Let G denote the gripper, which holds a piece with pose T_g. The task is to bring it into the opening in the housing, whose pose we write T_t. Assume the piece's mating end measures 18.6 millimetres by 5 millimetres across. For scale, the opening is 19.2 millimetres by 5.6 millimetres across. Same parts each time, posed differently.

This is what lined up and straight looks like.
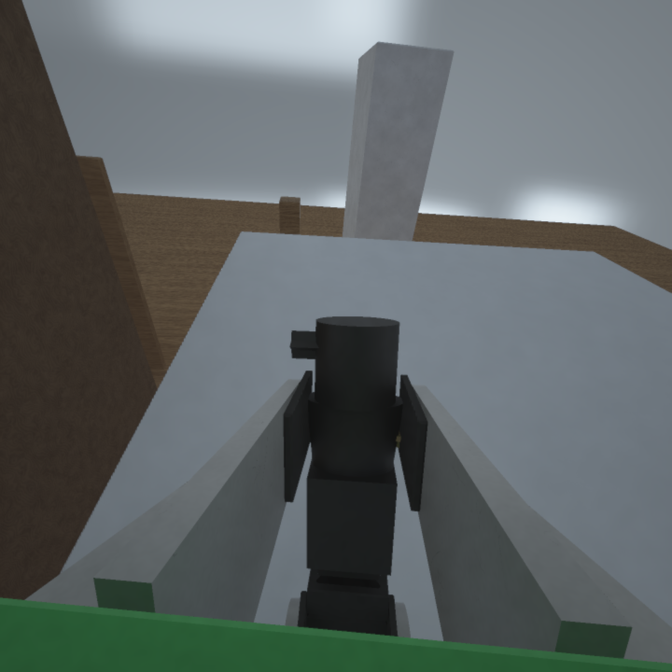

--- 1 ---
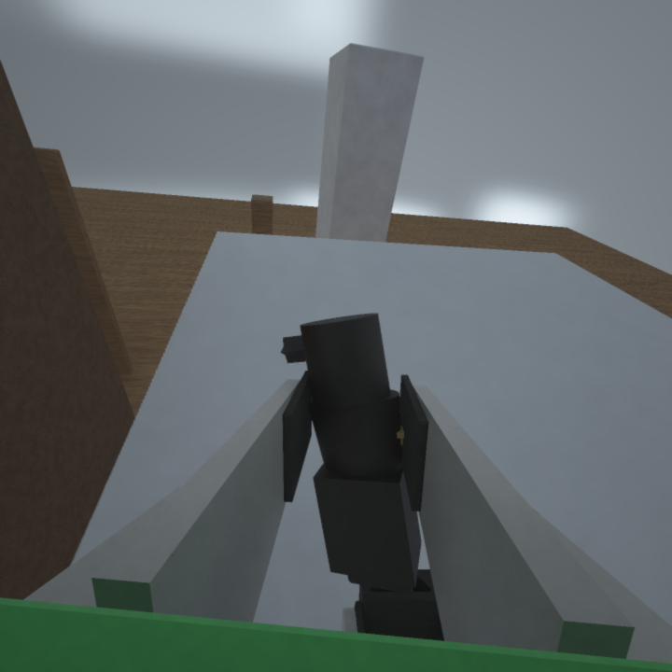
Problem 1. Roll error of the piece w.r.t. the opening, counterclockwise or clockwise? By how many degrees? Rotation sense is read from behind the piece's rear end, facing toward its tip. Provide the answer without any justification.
clockwise, 21°
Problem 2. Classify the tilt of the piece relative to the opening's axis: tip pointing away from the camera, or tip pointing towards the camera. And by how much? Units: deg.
towards, 3°
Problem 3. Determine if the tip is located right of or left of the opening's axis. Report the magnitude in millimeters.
left, 5.4 mm
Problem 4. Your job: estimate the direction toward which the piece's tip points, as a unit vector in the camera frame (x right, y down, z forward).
[0.16, 0.98, 0.12]

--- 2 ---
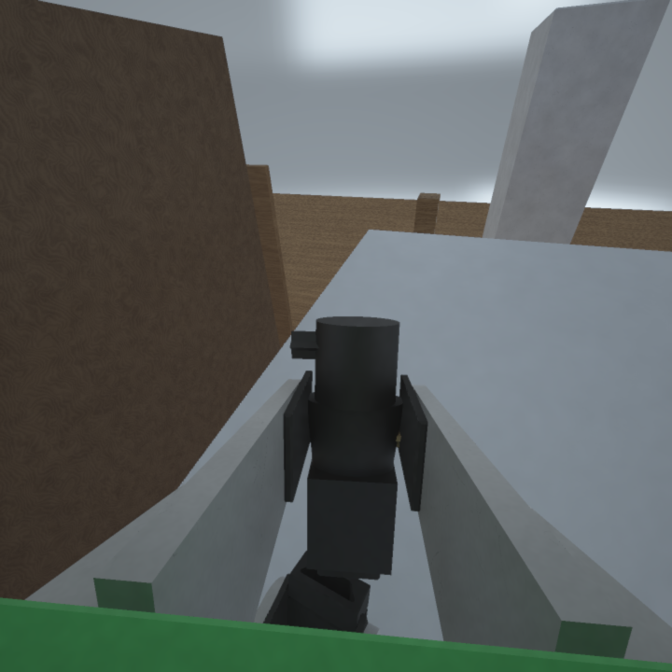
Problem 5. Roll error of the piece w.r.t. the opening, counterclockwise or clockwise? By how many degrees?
counterclockwise, 24°
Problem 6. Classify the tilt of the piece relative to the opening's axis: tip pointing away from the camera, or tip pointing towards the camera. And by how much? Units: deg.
towards, 1°
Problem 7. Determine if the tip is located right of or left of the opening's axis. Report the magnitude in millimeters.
right, 5.6 mm
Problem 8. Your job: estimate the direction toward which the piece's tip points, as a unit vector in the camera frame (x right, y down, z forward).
[-0.02, 0.98, 0.21]

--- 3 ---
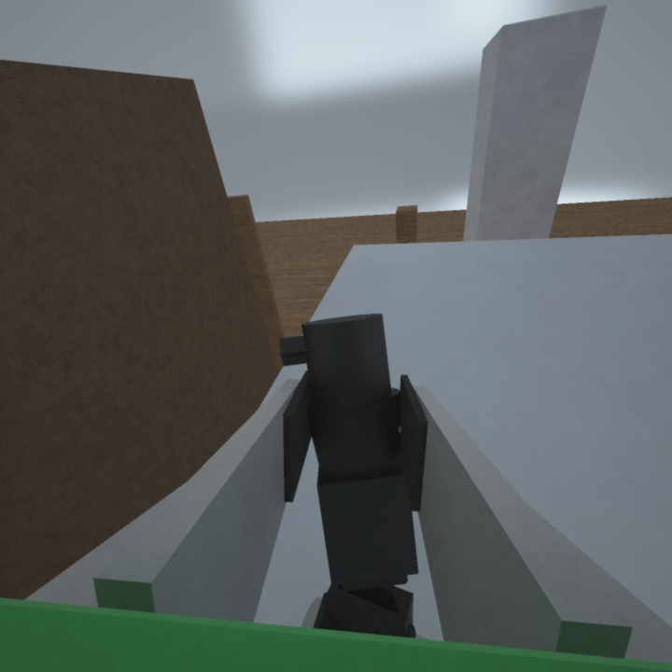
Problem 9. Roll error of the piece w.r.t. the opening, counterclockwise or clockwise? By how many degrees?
counterclockwise, 26°
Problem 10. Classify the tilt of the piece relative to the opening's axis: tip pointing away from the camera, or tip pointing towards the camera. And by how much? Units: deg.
towards, 2°
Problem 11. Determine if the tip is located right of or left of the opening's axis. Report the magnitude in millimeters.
right, 1.5 mm
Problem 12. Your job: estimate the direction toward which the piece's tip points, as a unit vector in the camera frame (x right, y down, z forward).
[0.13, 0.98, 0.14]

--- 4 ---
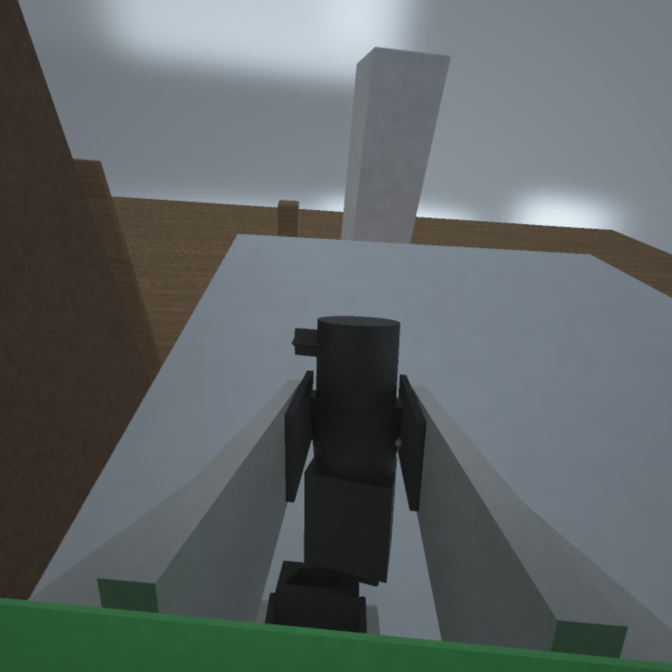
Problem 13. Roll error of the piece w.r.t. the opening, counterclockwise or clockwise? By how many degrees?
clockwise, 11°
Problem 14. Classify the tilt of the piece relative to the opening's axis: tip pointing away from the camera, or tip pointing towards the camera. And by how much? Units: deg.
0°
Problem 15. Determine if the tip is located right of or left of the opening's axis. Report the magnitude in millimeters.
right, 8.9 mm
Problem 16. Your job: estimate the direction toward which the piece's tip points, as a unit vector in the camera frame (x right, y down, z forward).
[-0.02, 0.98, 0.20]

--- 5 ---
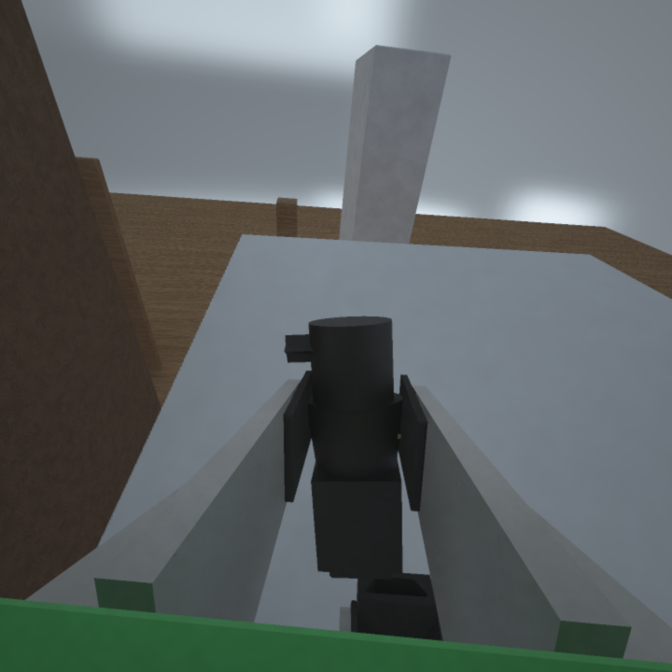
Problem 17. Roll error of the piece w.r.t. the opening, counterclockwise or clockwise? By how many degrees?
clockwise, 1°
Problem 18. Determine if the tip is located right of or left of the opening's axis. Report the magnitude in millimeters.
left, 10.9 mm
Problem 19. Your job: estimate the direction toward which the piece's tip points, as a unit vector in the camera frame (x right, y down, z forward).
[0.05, 0.98, 0.21]

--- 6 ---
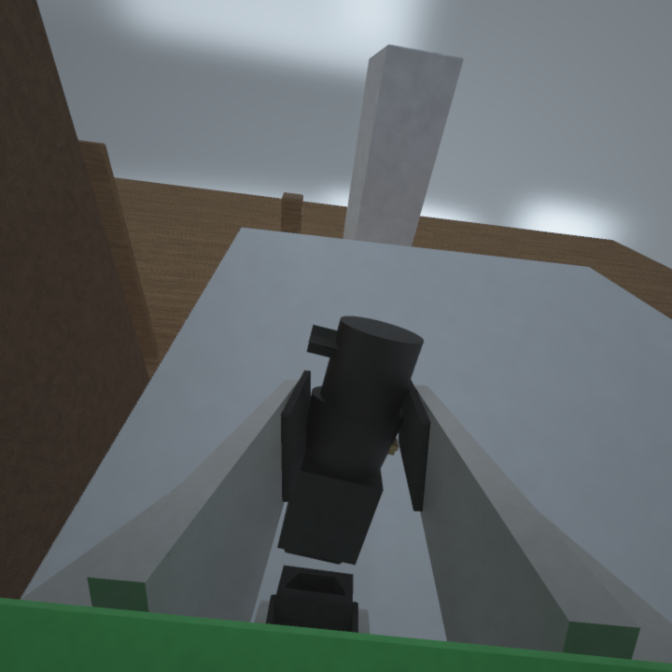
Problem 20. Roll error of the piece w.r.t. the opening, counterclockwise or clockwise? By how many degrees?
counterclockwise, 3°
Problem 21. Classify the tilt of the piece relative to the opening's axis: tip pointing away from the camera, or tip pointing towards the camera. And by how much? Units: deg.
away, 6°
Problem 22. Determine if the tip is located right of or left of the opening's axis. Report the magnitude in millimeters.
left, 1.8 mm
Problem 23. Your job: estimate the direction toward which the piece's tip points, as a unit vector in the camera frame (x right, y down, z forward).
[-0.24, 0.92, 0.31]
